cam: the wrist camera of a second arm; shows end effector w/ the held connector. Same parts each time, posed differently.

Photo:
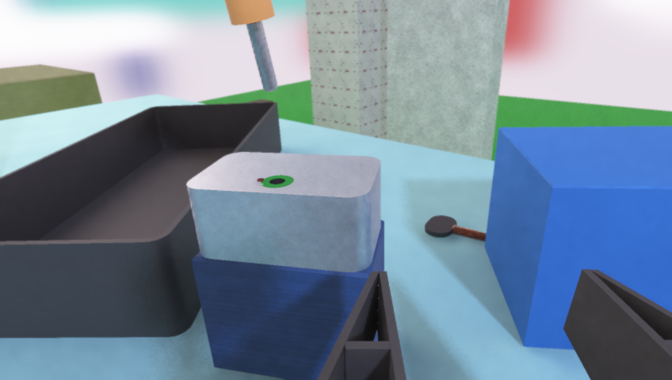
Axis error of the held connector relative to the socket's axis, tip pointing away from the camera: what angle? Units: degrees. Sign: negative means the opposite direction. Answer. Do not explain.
7

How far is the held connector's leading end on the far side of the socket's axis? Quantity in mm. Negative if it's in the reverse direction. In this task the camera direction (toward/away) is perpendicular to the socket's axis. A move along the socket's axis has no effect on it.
1.7

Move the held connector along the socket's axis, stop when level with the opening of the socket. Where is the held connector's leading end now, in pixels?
[280, 178]

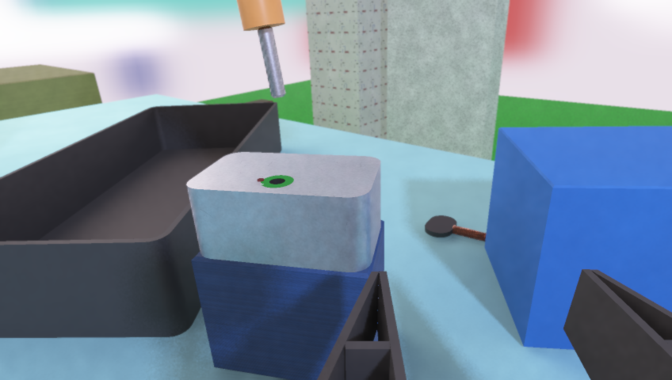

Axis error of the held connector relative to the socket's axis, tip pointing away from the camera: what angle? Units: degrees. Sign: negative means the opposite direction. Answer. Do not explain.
-6

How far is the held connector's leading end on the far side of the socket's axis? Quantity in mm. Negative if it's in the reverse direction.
2.0

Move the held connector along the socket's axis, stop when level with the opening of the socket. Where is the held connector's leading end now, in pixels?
[286, 177]

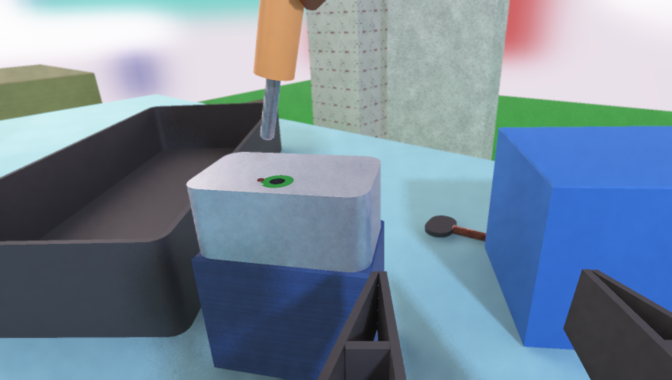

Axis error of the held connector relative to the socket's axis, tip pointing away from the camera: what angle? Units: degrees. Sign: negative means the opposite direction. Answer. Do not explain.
6

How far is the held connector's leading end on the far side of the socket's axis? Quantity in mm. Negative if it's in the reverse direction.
3.5

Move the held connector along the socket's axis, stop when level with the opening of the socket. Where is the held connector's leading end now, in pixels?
[271, 177]

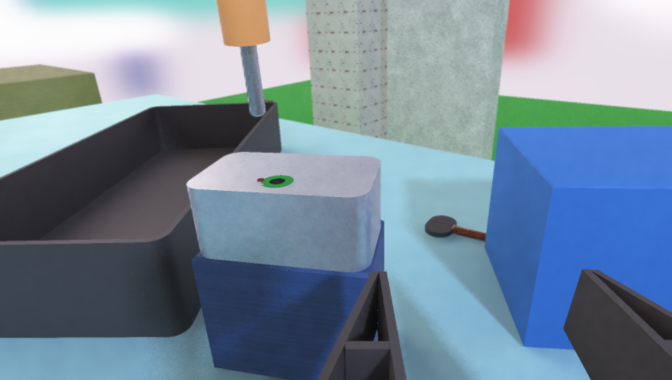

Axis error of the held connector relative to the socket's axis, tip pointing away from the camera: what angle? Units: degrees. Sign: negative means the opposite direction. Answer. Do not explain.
6

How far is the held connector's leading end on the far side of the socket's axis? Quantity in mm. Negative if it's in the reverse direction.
-4.9

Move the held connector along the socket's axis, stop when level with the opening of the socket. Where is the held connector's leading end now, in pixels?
[267, 189]

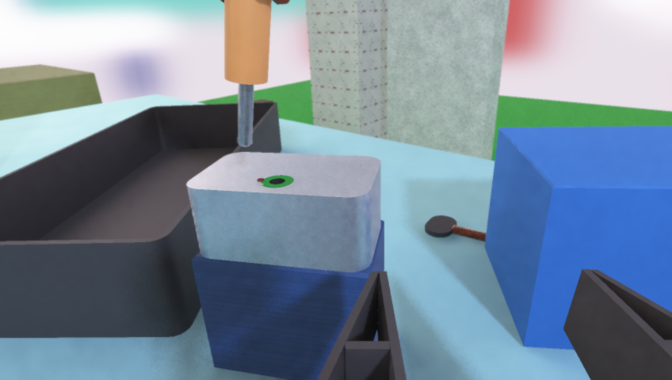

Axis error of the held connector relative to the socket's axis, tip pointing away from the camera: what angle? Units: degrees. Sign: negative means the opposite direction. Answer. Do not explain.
5

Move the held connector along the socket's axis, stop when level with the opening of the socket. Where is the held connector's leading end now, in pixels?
[250, 183]

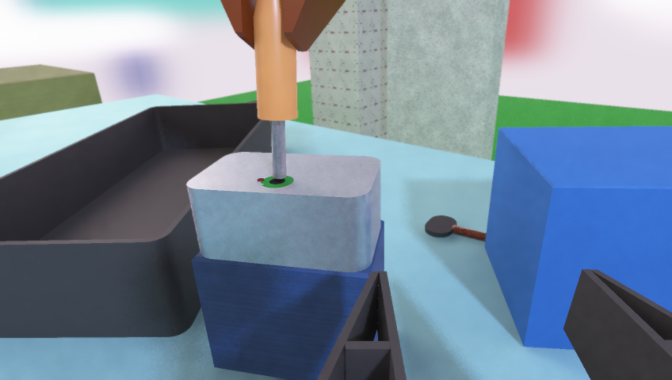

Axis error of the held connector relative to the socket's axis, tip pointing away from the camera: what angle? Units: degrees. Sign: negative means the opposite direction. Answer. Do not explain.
-3

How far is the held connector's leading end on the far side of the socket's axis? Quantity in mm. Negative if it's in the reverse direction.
1.2

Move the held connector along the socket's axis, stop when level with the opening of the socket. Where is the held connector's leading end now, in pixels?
[279, 179]

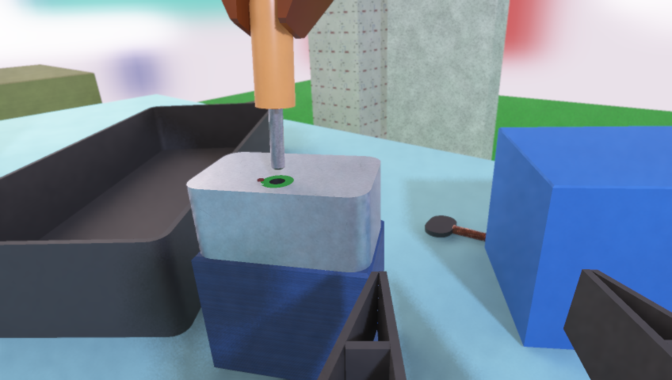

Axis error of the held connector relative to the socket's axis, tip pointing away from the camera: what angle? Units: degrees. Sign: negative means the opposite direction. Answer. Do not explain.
-3

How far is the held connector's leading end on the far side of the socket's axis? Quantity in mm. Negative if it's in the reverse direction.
1.3

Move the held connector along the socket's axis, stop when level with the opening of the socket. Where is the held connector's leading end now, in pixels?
[279, 179]

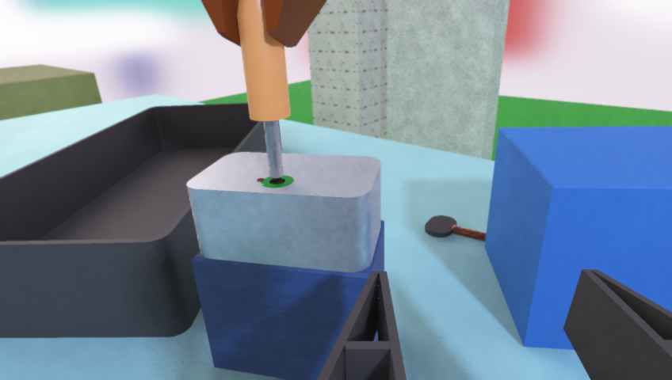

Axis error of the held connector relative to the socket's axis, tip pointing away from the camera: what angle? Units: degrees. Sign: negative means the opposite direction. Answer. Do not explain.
0

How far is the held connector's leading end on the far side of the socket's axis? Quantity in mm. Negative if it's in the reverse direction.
0.0

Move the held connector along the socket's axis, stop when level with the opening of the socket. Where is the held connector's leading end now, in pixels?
[277, 181]
